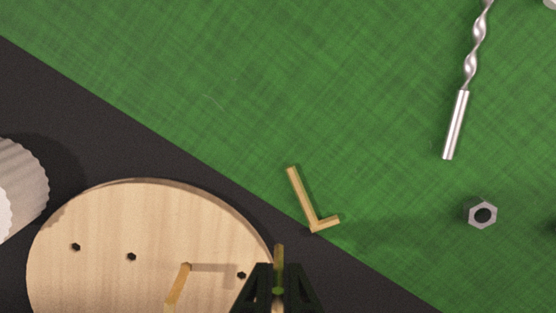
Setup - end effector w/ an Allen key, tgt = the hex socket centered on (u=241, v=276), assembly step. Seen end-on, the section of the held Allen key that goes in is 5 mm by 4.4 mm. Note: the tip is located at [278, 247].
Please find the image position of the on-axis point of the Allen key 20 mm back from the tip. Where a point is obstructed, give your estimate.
[278, 273]

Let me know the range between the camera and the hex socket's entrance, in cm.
20.4 cm

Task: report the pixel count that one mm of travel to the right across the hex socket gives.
2.0

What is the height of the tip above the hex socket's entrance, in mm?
6.9

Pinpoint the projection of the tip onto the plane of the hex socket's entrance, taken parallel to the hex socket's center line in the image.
[279, 239]

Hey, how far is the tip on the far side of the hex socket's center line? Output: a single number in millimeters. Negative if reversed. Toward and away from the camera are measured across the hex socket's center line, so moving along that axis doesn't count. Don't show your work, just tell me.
-23.6

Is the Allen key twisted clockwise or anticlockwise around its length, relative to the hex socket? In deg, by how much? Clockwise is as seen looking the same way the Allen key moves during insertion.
Hard to tell from this view: probably between 3.0 degrees clockwise and 25.0 degrees anticlockwise. I'd look again from closer, or from another side.

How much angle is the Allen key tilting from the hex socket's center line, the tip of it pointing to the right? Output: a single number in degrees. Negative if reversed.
-0.6

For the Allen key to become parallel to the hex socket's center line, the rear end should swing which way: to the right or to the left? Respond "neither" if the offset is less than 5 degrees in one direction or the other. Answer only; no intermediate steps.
neither

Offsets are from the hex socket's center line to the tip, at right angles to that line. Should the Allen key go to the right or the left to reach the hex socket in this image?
The left
